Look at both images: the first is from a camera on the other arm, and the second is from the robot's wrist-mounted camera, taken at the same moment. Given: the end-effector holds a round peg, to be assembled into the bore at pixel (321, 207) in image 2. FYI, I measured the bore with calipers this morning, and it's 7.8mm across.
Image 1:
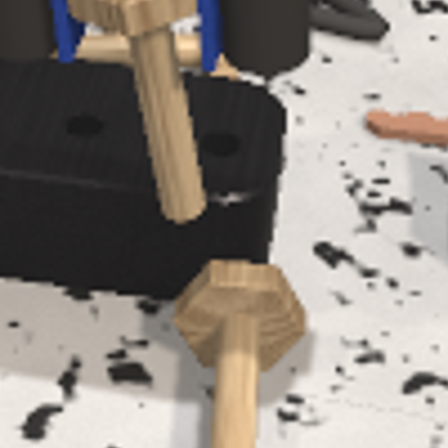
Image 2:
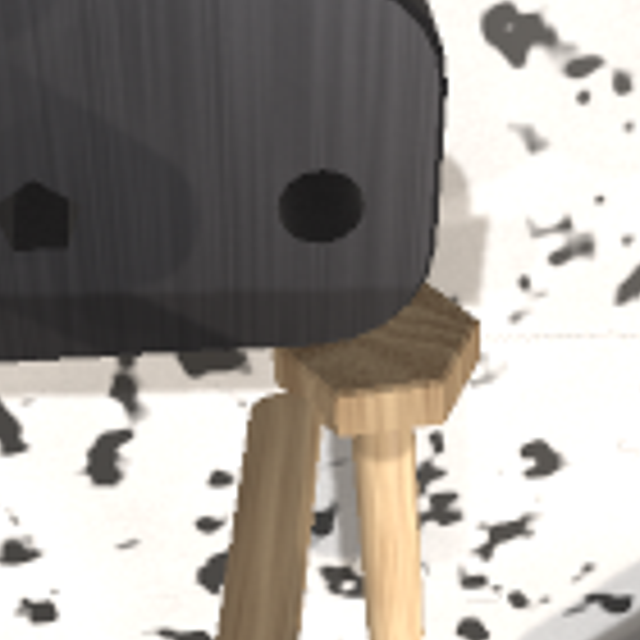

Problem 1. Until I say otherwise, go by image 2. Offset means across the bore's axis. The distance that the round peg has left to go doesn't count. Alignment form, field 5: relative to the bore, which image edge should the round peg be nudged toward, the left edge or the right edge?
Right edge

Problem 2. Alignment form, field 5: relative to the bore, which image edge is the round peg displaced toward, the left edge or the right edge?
Left edge

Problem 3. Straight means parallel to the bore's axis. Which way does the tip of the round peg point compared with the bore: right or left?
Right

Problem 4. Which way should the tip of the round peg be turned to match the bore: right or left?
Left

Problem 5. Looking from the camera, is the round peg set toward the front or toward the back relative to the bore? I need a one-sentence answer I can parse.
It is set toward the back.

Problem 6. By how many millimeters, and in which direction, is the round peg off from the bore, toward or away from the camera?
21.9 mm away from the camera

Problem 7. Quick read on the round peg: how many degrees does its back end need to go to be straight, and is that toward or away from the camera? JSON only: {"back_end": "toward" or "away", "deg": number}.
{"back_end": "toward", "deg": 4.2}

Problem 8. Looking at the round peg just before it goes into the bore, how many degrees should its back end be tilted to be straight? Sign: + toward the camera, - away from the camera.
+4.2°
